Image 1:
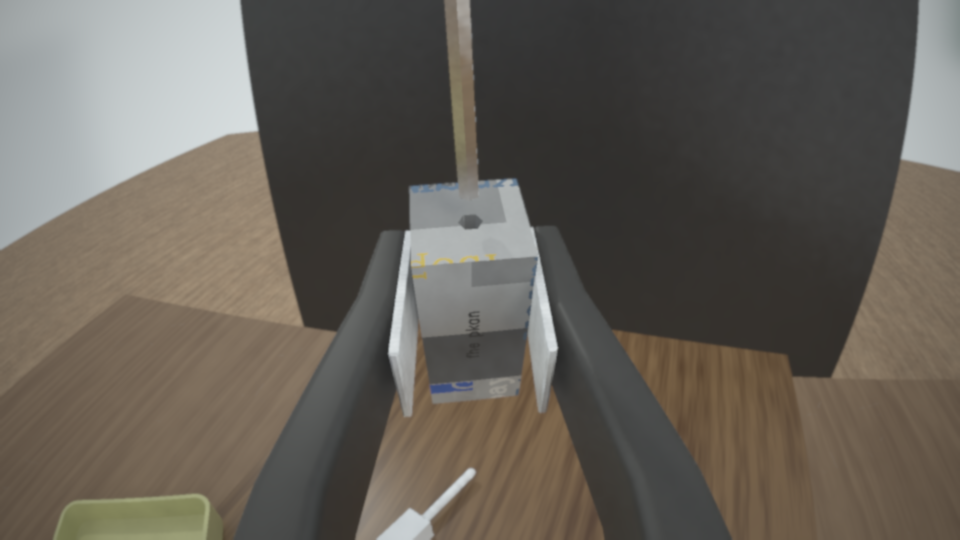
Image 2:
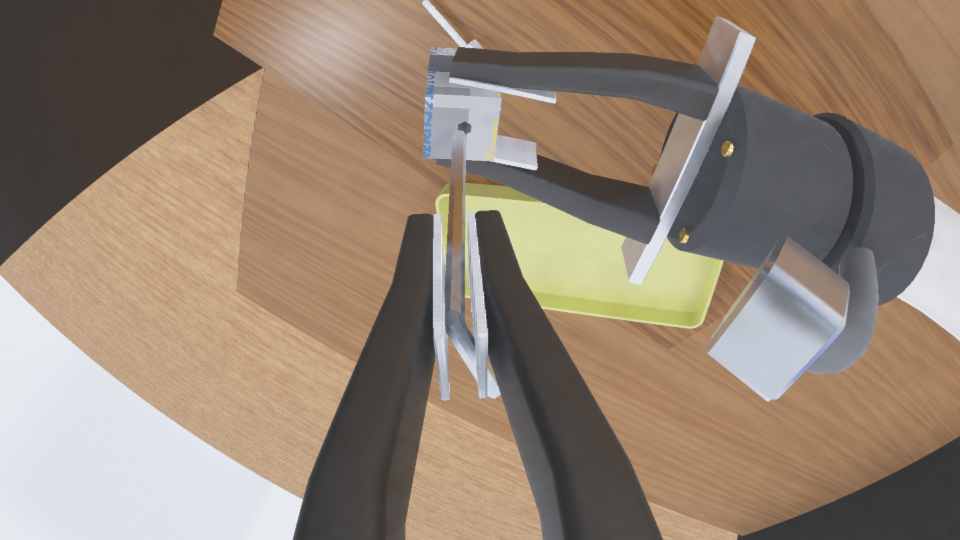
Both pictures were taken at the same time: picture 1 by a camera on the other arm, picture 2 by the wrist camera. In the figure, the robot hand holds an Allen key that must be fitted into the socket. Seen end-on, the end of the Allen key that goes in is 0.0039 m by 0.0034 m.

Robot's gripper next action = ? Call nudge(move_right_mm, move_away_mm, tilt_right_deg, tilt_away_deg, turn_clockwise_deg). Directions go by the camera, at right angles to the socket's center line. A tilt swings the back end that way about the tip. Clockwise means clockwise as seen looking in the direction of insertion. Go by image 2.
nudge(1.6, 0.2, 2, -2, 24)
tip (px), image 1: [469, 195]
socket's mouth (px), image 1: [470, 221]
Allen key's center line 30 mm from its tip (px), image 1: [459, 30]
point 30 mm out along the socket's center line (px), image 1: [469, 67]
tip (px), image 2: [459, 135]
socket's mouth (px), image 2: [464, 128]
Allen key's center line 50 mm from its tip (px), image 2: [455, 251]
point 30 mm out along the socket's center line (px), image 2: [468, 180]
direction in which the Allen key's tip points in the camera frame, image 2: [-0.02, -0.70, 0.71]
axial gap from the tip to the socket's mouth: 4.9 mm
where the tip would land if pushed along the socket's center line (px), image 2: [459, 128]
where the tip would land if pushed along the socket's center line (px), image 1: [469, 216]
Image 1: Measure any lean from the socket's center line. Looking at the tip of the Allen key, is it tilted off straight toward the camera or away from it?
Toward
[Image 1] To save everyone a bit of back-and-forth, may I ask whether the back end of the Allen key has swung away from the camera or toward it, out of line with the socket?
Away
